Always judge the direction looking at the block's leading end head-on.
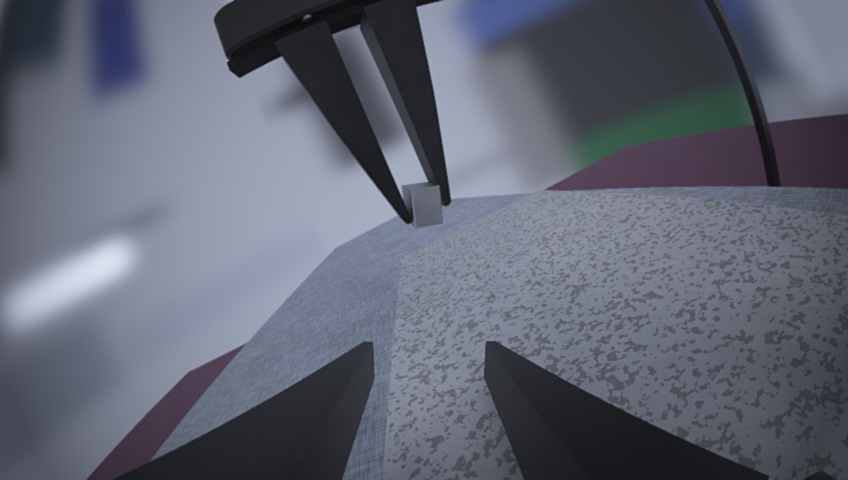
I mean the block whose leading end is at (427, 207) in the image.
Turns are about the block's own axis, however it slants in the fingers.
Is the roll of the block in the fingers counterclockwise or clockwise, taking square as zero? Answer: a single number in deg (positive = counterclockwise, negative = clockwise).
-17
